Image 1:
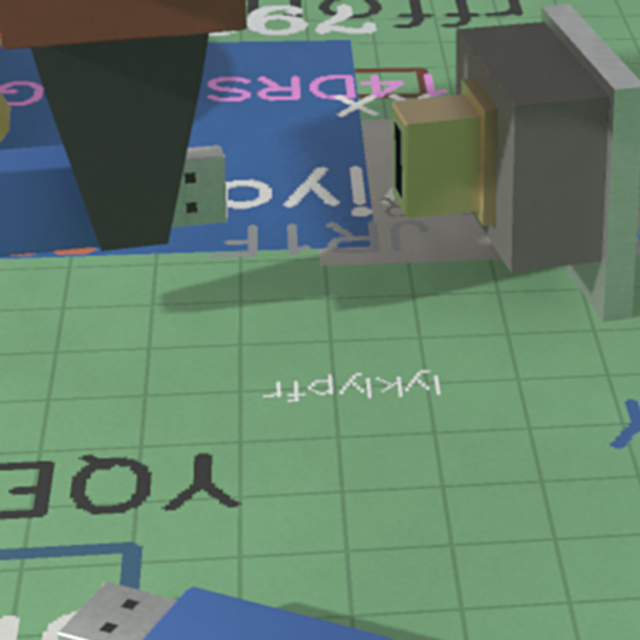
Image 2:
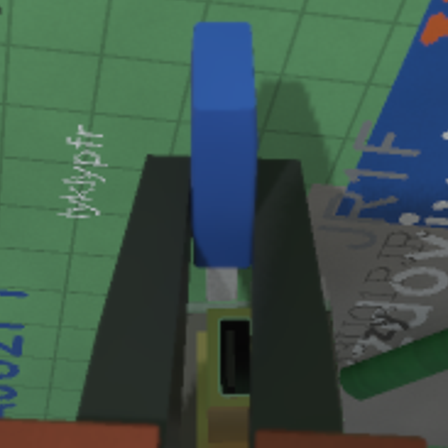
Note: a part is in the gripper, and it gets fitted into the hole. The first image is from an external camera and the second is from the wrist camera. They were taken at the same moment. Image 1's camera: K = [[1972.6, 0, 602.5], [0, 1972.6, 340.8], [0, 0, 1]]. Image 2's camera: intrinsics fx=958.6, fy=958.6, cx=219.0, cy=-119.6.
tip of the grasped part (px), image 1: (223, 183)
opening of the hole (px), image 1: (398, 160)
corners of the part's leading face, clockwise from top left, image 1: (220, 144), (224, 156), (227, 222), (223, 211)
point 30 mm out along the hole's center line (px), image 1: (221, 178)
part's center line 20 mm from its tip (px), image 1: (99, 194)
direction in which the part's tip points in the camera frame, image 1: [0.94, -0.11, 0.31]
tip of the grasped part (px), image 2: (221, 263)
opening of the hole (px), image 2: (235, 355)
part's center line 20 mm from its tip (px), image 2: (222, 188)
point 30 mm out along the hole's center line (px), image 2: (237, 261)
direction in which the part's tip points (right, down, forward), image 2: [0.00, 0.77, 0.63]
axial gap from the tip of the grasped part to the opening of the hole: 30.0 mm
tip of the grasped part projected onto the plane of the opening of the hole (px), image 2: (221, 356)
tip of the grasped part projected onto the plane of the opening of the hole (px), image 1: (402, 165)

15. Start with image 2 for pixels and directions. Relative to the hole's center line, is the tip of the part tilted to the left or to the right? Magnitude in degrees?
1° left

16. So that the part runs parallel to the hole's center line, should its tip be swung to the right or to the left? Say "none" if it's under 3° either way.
none

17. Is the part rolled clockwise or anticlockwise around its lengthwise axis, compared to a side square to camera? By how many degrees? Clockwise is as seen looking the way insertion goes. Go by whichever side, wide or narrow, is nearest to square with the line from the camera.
2° anticlockwise

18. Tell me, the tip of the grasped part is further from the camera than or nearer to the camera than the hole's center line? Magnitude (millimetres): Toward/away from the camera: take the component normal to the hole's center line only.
0.2 mm nearer

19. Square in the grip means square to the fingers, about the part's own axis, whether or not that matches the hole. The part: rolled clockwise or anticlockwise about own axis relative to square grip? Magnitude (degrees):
3° anticlockwise

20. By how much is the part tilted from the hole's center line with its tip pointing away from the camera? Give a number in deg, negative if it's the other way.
1

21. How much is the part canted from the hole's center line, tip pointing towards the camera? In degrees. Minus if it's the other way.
-1

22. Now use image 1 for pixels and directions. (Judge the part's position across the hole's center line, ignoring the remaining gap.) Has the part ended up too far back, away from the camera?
No

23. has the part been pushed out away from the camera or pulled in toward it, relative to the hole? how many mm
pulled in toward the camera, 2.2 mm
